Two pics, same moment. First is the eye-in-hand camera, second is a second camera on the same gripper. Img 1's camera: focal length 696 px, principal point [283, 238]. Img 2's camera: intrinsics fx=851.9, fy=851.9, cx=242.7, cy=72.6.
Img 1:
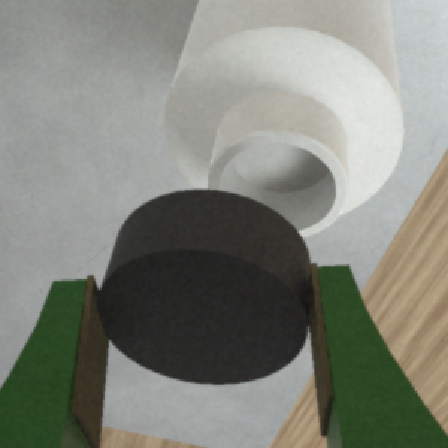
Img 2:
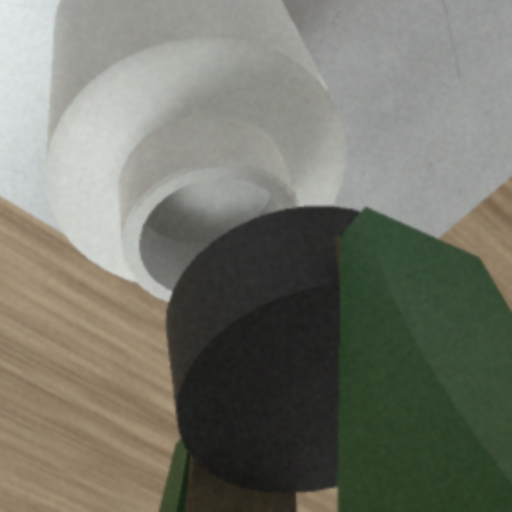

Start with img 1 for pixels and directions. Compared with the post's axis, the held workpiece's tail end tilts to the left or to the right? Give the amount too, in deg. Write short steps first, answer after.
Leading end at [213, 262]
10 mm back along its center line: [205, 307]
If it were straight, that would be at [205, 307]
The difference has a component of 0.0 px to the left
At about 6.24 px/mm, that's 0.0 / 6.24 = 0.0 mm
Its tail end leans asin(0.0 / 10) = 0° that way
Answer: 0°
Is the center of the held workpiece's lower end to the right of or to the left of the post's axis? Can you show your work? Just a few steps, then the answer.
Leading end at [213, 262], post at [277, 190]
Gap along the axis ≈ 23.4 mm
Pushed straight on, it lands at [229, 176]
Its miss has a component of 50.1 px to the left
Scale that way ≈ 5.09 px/mm
Offset = 50.1 / 5.09 = 9.8 mm
Answer: left
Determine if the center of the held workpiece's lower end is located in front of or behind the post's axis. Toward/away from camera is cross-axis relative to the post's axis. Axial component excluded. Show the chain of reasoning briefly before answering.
Img 1: leading end at [213, 262], post at [277, 190]
Img 2: leading end at [296, 310], post at [215, 240]
Let g be the gap along the axis, d the offset away from img 1's camera, and s the offset to the right in img 1
s ≈ -9.8 mm
In img 1 it looks 13.3 mm out along the axis: 0.65 g + 0.76 d + 0.04 s = 13.3
In img 2 it looks 10.8 mm out along the axis: 0.65 g - 0.53 d + 0.55 s = 10.8
Solving: g = 23.3 mm, d = -1.9 mm
Answer: in front
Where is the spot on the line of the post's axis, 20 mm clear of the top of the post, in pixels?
[270, 263]
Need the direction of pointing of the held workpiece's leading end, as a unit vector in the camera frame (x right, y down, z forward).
[0.06, -0.69, 0.72]
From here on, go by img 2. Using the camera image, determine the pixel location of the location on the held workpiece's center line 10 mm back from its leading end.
[315, 371]
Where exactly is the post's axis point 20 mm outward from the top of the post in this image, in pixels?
[236, 337]
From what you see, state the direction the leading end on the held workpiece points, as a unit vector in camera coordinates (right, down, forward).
[-0.17, -0.47, 0.86]
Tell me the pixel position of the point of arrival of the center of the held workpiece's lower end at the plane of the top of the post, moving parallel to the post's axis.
[262, 198]
